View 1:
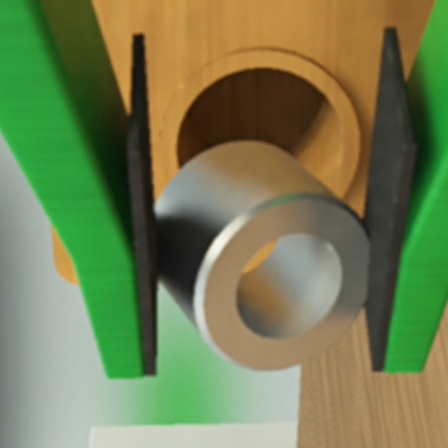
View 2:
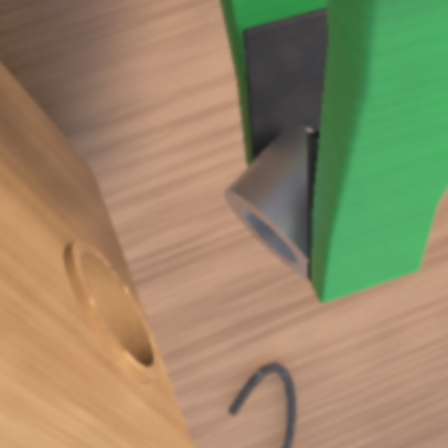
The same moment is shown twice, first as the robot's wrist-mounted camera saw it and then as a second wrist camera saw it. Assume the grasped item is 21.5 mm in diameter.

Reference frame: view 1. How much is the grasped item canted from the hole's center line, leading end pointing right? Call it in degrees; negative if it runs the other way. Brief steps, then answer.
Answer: Leading end at (233, 228)
10 mm back along its center line: (267, 264)
If it were straight, that would be at (235, 267)
The difference has a component of 31.9 px right
At about 8.95 px/mm, that's 31.9 / 8.95 = 3.6 mm
Its tail end leans asin(3.6 / 10) = 21° that way, so its leading end points left
Answer: -21
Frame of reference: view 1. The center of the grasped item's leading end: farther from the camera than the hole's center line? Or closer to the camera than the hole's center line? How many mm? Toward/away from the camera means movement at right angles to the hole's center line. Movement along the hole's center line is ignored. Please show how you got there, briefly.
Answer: View 1: leading end at (233, 228), hole at (259, 149)
View 2: leading end at (270, 236), hole at (118, 308)
Let g be the gap along the axis, d the offset away from view 1's camera, and s the offset to the right in view 1
s ≈ -4.2 mm
In view 1 it looks 8.6 mm out along the axis: 0.37 g + 0.93 d + 0.03 s = 8.6
In view 2 it looks 27.4 mm out along the axis: 0.97 g + 0.2 d + 0.14 s = 27.4
Solving: g = 29.3 mm, d = -2.3 mm
Answer: Closer, 2.3 mm
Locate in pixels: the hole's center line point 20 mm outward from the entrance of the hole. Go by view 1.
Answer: (266, 210)
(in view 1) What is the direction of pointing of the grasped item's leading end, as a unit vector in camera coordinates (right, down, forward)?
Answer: [-0.35, -0.51, 0.78]
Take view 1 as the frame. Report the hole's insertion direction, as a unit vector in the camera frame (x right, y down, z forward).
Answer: [0.01, -0.55, 0.83]
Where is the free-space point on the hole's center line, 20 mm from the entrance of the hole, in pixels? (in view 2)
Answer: (217, 251)
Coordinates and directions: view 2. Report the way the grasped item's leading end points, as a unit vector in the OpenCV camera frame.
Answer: [-0.68, 0.71, -0.15]
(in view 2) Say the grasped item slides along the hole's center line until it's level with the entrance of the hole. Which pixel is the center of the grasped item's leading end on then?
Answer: (119, 322)
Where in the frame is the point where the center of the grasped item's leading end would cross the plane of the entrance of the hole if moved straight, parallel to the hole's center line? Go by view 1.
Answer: (227, 136)
